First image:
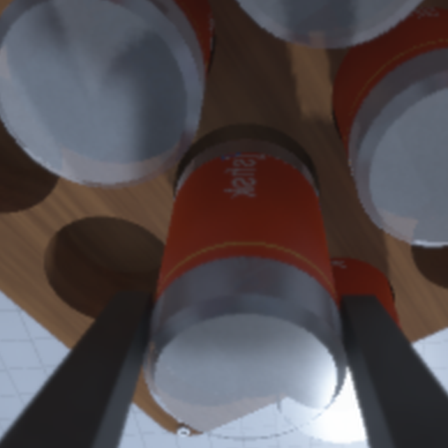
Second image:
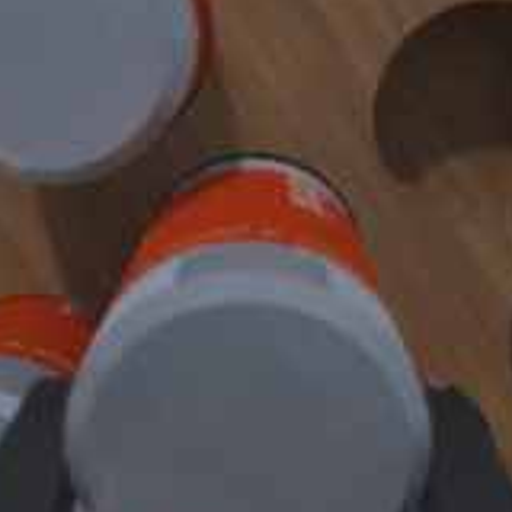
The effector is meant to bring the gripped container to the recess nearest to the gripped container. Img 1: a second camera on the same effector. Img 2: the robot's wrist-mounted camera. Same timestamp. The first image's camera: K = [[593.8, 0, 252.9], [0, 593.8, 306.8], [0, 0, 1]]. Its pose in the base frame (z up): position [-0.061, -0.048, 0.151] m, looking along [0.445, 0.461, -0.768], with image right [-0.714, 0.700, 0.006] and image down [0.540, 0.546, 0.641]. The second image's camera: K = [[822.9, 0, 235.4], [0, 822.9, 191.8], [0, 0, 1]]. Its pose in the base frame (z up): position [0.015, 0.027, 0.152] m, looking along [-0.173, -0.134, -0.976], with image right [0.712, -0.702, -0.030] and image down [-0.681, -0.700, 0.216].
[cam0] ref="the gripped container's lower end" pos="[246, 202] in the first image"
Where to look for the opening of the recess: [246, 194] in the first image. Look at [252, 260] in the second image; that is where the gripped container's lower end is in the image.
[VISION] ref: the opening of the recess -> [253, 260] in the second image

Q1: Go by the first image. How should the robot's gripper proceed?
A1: Move the gripped container 0.7 mm toward the viewer. Then push it straight in.
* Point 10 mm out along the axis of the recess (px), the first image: [246, 216]
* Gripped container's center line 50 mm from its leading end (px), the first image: [245, 352]
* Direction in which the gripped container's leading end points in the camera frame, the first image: [-0.01, -0.64, 0.77]
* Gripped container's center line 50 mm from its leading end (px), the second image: [247, 418]
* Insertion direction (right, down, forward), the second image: [0.03, -0.22, 0.98]
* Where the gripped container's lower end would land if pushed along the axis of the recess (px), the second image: [252, 255]
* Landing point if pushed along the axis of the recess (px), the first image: [246, 196]
